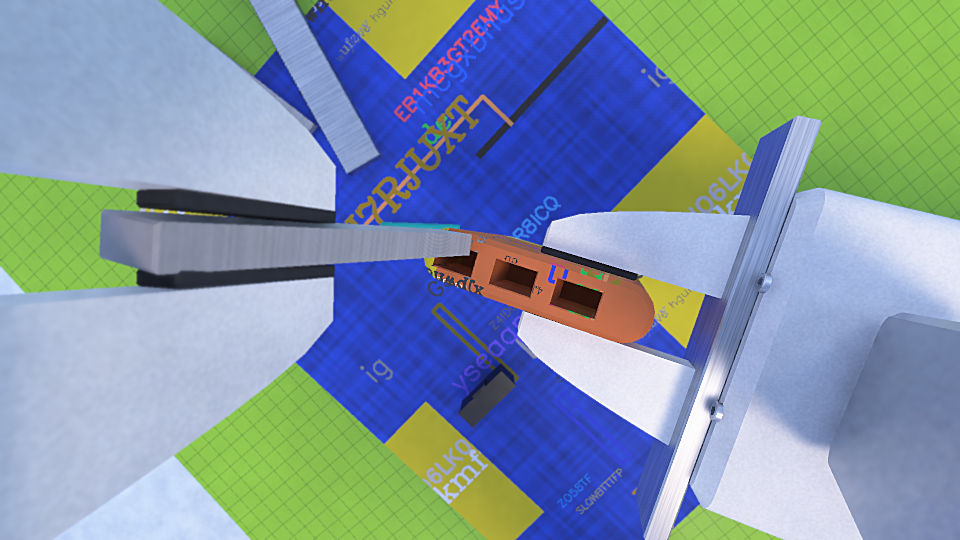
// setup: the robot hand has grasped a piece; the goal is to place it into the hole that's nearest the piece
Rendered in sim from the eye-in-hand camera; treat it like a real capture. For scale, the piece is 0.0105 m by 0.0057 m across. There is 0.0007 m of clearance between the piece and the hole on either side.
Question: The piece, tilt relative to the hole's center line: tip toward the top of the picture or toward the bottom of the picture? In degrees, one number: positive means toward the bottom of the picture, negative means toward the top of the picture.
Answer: -1.2

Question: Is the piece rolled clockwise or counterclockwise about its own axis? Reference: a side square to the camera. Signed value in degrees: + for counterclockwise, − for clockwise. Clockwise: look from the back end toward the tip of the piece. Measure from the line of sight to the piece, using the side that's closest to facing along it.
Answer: -8.6

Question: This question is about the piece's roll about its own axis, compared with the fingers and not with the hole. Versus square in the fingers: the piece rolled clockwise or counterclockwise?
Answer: Clockwise

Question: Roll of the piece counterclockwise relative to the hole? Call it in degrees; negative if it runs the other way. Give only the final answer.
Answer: 7.6

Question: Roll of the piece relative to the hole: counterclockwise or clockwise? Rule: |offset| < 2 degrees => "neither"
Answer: Counterclockwise

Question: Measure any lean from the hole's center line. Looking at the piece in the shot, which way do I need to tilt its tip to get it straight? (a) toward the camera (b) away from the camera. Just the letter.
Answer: b

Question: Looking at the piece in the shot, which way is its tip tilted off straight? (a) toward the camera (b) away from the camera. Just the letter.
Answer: a

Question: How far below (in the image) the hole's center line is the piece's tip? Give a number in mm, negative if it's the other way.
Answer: -4.7

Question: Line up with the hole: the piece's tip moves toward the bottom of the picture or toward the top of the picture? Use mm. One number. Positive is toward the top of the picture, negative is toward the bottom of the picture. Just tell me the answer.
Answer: -4.7

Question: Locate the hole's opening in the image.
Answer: (454,258)

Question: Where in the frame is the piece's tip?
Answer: (454,242)

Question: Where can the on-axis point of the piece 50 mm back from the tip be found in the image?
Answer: (324,241)

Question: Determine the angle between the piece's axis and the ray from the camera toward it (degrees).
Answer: 26.9 degrees

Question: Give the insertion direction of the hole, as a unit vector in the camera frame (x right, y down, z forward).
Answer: [0.30, -0.03, 0.95]

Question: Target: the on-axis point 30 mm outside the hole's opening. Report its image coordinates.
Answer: (403,260)

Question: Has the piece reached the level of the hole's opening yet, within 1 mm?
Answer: Yes

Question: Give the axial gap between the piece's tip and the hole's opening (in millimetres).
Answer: 0.7 mm

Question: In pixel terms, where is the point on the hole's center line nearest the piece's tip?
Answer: (453,258)

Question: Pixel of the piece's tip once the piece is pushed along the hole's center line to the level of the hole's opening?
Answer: (455,242)
